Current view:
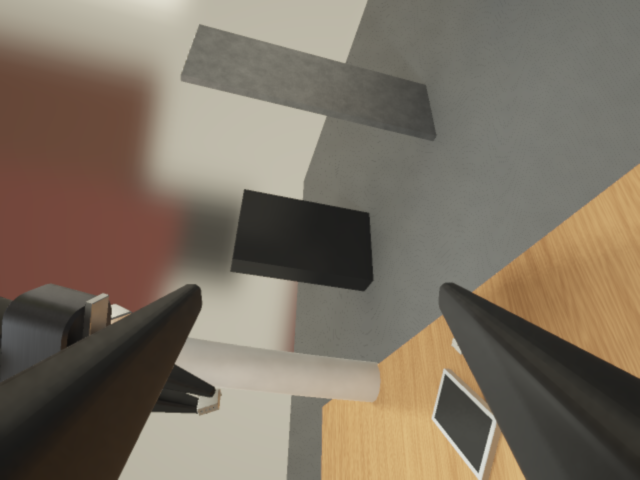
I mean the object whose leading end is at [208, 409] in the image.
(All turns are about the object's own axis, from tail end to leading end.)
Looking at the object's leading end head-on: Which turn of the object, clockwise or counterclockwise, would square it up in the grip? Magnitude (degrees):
clockwise, 24°
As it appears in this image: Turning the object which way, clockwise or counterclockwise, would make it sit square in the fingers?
clockwise
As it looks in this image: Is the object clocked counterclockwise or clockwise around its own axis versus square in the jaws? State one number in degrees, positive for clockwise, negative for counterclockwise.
-24
